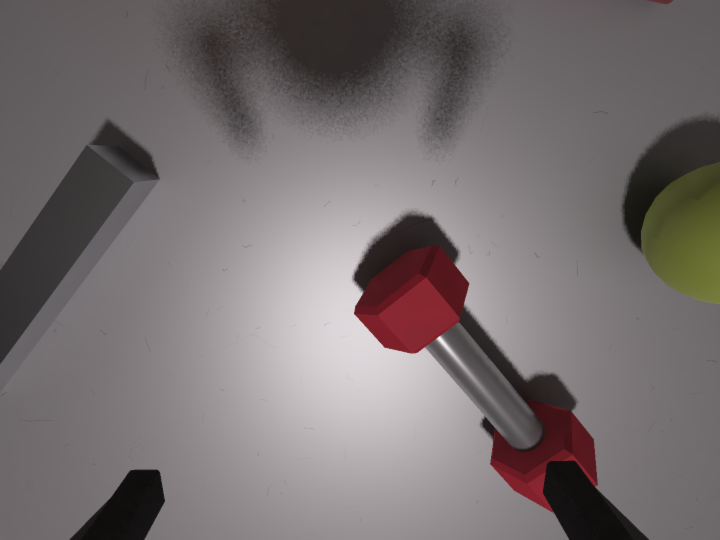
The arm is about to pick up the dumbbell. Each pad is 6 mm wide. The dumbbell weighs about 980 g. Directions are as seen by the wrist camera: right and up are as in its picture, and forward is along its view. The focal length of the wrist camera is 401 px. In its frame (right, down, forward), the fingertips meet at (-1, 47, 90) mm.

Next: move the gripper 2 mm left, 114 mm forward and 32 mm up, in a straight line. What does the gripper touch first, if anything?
The dumbbell

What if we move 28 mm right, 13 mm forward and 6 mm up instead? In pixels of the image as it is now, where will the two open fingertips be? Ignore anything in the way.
(299, 435) and (630, 428)
